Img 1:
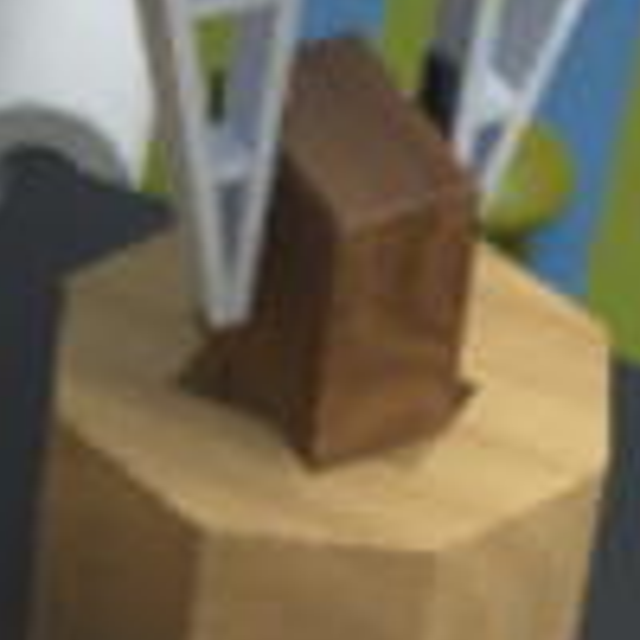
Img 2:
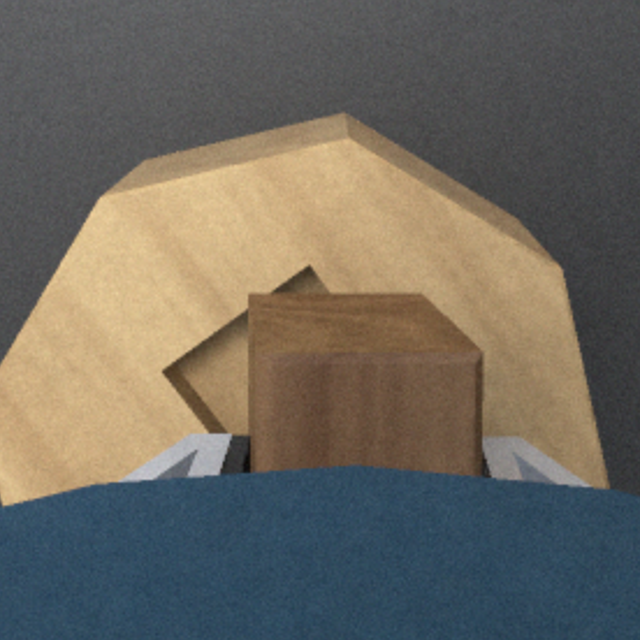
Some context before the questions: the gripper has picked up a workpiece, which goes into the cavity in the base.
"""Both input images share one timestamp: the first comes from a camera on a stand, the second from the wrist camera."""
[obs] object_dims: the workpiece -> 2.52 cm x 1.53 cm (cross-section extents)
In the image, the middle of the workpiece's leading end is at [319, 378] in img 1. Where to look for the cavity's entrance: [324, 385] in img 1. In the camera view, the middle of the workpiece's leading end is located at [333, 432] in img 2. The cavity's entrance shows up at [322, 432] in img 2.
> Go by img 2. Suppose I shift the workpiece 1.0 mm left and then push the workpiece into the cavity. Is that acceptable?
No. Swing the workpiece's rear end 4.2 degrees left and 3.8 degrees away from the camera, pivoting on its leading end. Roll it 36.7 degrees counterclockwise, as seen from its rear end. Then make that move, and push it straight in.
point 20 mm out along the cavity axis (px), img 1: [349, 216]
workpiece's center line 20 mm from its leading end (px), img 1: [336, 220]
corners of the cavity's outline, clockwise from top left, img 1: [239, 300], [481, 385], [412, 473], [167, 386]
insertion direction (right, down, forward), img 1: [-0.03, 0.68, 0.73]
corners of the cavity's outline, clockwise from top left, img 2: [160, 371], [309, 264], [479, 492], [334, 594]
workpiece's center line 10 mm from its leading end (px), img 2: [343, 460]
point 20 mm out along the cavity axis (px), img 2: [321, 509]
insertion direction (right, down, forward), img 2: [-0.04, -0.17, 0.99]
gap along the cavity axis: 1.4 mm
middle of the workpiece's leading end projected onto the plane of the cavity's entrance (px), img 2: [333, 427]
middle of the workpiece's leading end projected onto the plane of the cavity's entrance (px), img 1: [317, 390]
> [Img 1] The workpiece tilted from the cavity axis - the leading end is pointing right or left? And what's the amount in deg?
right, 1.3 degrees
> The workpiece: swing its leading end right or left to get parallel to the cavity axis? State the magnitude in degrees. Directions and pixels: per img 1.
left, 1.3 degrees
